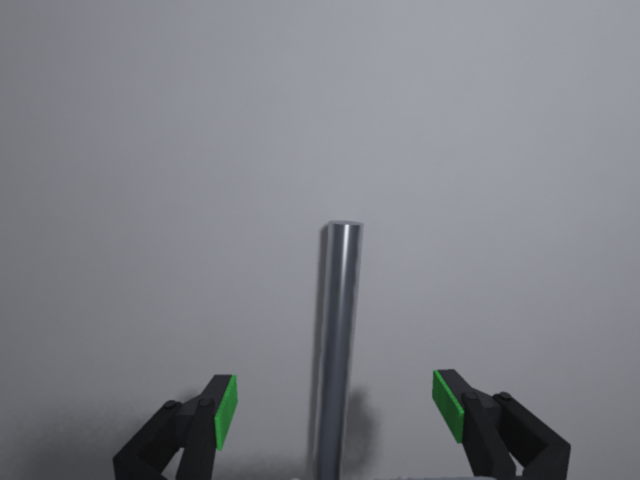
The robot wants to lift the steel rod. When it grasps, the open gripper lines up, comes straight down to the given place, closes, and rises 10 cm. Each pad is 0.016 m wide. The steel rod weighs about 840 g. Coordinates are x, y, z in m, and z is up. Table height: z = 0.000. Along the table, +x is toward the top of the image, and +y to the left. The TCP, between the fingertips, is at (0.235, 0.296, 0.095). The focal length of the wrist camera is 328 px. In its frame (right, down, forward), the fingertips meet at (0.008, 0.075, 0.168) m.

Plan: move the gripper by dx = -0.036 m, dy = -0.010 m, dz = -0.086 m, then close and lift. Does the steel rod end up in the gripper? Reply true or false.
true
